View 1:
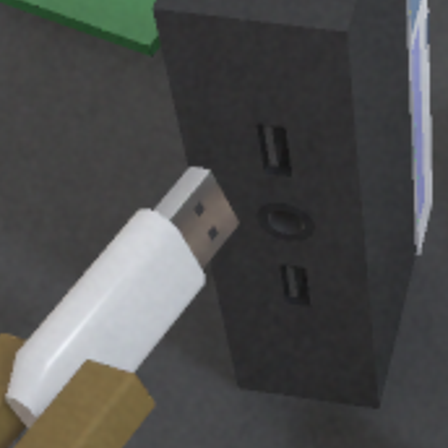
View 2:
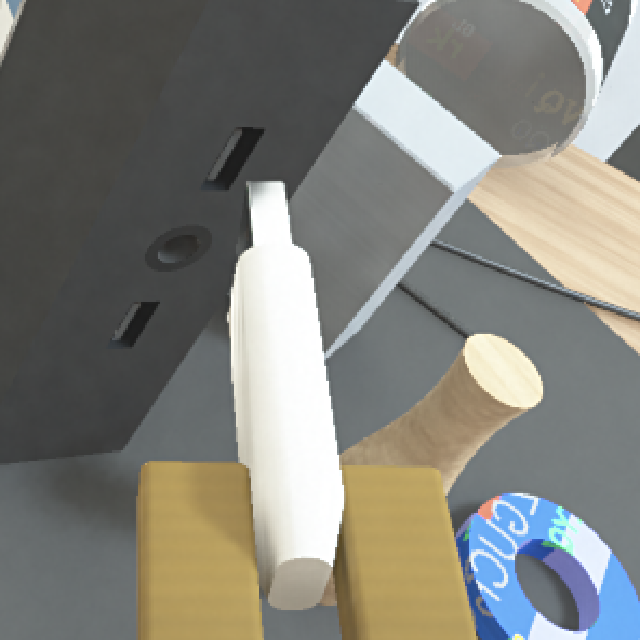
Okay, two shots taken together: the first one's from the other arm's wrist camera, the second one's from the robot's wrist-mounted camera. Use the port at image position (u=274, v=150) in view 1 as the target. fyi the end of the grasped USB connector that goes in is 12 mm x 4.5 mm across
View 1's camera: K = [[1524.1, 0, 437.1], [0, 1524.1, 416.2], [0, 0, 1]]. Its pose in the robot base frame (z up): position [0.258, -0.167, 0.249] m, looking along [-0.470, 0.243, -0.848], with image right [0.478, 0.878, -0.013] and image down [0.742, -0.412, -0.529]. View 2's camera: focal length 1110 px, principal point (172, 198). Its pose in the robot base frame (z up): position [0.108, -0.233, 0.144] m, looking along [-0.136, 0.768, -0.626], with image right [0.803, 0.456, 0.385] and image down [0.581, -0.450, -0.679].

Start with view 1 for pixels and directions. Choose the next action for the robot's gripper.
Swing the grasped USB connector's back end 18° right and 8° toward the camera, pivoting on its tip. Twist it 19° clockwise, as seen from its back end. Shift the grasped USB connector 6.9 mm right and 3.5 mm away from the camera. Then push it straight in.
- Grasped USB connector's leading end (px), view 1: (216, 194)
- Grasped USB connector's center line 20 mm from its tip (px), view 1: (143, 282)
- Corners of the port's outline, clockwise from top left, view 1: (256, 123), (285, 127), (292, 177), (264, 173)
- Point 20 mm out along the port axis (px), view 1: (245, 242)
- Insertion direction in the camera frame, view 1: [0.18, -0.84, 0.52]
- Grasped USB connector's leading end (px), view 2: (259, 215)
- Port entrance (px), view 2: (232, 159)
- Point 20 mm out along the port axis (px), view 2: (290, 271)
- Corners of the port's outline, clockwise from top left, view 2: (236, 126), (266, 128), (228, 191), (198, 190)
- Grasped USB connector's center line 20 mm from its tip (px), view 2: (273, 342)
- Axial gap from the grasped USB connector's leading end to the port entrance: 15.3 mm
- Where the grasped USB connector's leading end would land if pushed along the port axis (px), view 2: (215, 129)
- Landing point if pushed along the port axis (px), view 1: (239, 124)
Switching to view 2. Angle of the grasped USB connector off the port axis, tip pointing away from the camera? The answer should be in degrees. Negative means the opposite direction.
13
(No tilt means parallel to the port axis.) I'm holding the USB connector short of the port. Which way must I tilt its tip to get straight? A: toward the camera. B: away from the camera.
A
